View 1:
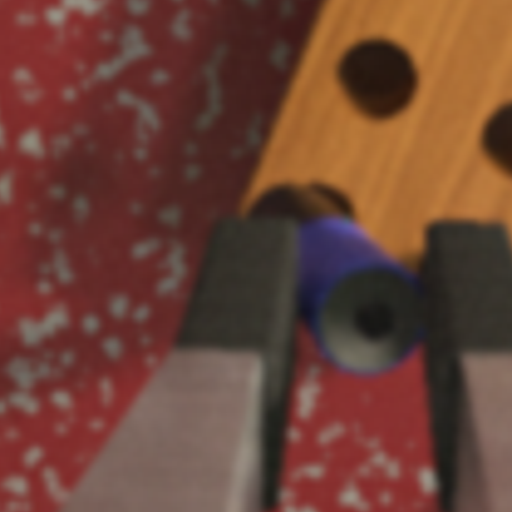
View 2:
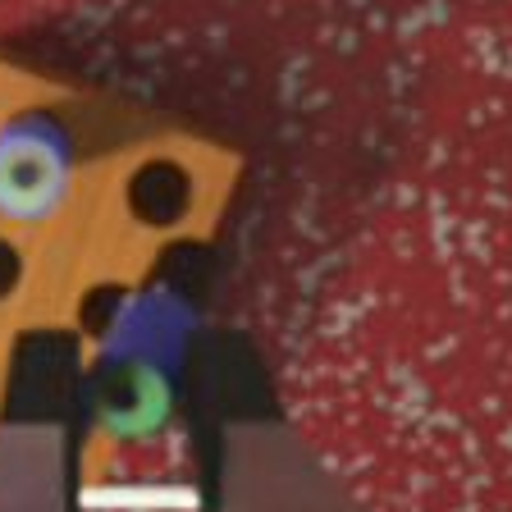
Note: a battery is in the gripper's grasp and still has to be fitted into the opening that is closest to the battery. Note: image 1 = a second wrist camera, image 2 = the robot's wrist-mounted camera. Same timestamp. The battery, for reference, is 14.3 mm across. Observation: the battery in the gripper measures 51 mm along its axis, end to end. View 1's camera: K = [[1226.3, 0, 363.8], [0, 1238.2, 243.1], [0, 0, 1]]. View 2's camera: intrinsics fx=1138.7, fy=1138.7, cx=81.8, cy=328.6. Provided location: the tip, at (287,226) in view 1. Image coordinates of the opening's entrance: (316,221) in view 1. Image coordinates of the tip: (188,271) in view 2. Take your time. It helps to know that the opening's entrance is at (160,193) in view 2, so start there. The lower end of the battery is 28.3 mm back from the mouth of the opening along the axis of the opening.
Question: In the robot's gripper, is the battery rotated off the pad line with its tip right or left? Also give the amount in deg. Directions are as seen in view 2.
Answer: 15.1° right
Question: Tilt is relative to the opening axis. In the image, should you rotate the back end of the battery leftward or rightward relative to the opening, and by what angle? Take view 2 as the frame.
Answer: Rightward, 15.0°
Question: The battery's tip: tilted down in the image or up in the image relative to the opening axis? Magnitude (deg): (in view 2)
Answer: 6.3° up
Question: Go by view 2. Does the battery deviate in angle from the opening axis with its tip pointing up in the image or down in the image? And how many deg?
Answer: 6.3° up
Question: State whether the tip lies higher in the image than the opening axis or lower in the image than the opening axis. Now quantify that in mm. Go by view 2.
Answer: 9 mm lower
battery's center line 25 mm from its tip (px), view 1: (324,266)
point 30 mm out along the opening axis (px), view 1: (309,283)
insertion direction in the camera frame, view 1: [0.00, -0.34, 0.94]
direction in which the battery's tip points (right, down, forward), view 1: [-0.26, -0.23, 0.94]
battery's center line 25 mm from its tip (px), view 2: (160,327)
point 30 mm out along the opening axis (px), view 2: (169,228)
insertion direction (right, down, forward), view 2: [0.01, -0.32, 0.95]
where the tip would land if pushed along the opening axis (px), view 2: (177,234)
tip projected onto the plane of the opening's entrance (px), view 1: (296,174)
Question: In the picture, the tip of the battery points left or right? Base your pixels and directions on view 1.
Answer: left
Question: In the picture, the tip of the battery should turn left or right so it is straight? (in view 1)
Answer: right
